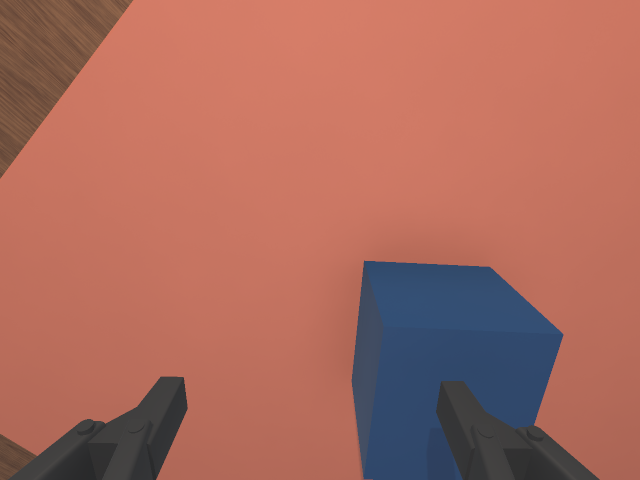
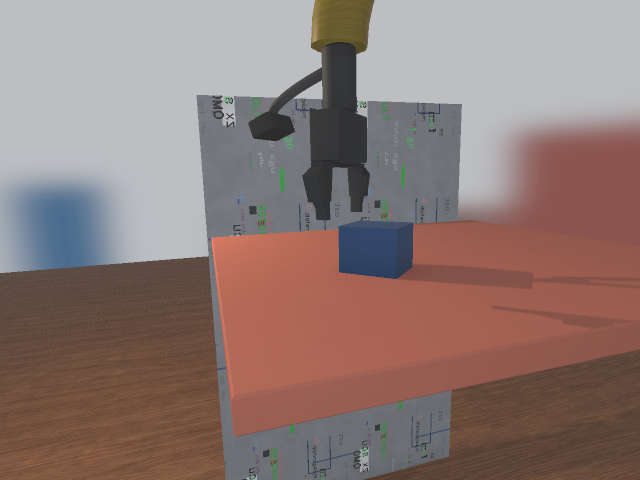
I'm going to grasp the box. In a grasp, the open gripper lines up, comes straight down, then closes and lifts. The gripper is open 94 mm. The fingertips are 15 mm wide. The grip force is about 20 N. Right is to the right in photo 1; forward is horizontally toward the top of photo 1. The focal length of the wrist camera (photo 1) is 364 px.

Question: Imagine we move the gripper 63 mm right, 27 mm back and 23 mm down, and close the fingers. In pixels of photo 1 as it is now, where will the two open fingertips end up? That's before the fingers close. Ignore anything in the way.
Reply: [348, 403] and [553, 406]

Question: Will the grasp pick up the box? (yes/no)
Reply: yes
